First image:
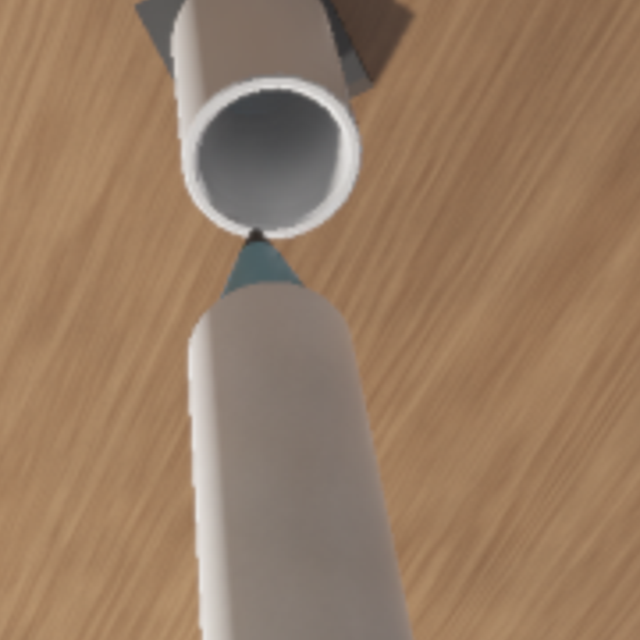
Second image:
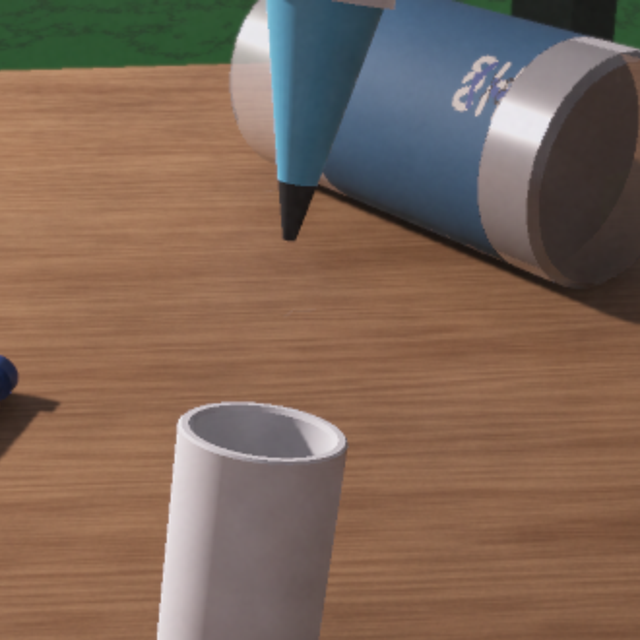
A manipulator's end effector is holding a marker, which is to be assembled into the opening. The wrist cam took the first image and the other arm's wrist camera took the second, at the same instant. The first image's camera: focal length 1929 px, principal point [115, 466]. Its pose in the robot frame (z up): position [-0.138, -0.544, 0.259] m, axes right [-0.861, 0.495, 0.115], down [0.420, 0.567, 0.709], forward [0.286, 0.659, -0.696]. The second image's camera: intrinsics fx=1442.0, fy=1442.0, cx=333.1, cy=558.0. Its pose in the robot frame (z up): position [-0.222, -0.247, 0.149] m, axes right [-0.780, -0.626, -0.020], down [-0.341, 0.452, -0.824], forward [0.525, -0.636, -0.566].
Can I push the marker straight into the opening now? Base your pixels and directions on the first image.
Not yet. Shift the marker 3.8 mm right and 2.7 mm to the far side. Then push it straight in.
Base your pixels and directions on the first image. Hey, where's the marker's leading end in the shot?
[255, 234]
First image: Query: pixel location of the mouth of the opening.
[272, 159]
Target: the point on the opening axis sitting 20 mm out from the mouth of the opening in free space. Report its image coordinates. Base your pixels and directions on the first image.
[284, 224]
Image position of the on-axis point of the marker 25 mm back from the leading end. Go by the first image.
[267, 326]
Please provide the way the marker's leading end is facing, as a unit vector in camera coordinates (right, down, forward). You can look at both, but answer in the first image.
[0.01, -0.53, 0.85]
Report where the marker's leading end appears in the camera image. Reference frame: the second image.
[289, 240]
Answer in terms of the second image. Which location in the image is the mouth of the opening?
[263, 430]
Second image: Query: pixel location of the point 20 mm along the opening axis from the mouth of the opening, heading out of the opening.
[280, 295]
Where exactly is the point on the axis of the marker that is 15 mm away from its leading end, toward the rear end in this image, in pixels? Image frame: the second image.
[305, 130]
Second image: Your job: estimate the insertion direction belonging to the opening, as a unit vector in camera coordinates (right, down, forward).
[-0.14, 0.90, 0.41]
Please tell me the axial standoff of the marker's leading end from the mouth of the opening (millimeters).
26.7
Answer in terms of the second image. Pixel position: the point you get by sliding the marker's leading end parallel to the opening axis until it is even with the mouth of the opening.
[266, 420]
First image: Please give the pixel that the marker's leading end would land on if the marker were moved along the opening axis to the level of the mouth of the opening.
[242, 146]
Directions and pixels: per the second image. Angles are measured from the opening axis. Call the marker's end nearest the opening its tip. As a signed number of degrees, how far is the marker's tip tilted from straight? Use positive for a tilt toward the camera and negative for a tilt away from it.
+2°
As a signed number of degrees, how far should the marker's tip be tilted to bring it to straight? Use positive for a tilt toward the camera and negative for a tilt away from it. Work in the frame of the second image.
-2°
